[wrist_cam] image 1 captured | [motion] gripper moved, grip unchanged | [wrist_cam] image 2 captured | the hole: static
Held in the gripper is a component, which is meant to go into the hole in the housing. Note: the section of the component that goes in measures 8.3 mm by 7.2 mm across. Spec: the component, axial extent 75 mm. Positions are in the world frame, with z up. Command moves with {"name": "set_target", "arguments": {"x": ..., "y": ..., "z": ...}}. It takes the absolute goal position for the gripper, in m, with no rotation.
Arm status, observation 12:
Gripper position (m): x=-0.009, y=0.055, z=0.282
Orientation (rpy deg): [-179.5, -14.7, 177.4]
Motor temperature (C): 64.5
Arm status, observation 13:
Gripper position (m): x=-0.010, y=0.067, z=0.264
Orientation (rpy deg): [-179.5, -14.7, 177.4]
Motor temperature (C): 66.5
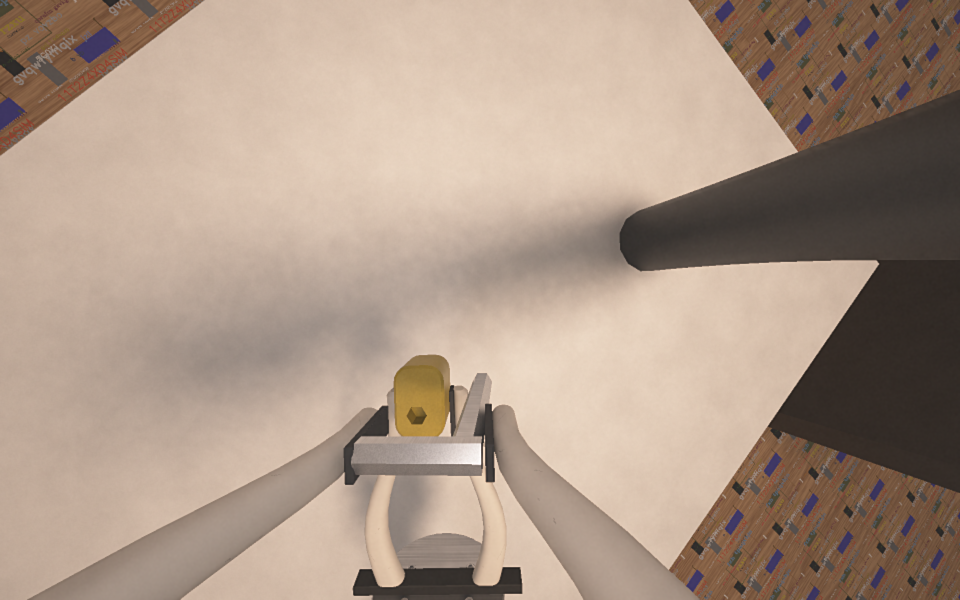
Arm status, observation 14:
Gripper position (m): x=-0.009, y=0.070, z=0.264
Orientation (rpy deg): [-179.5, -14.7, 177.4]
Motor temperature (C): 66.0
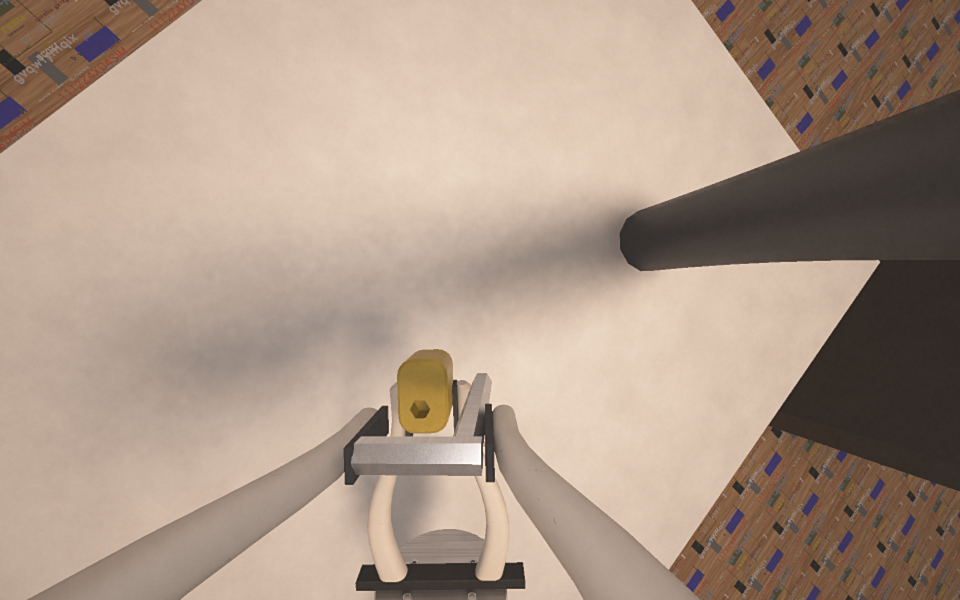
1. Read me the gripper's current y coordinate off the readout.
0.070
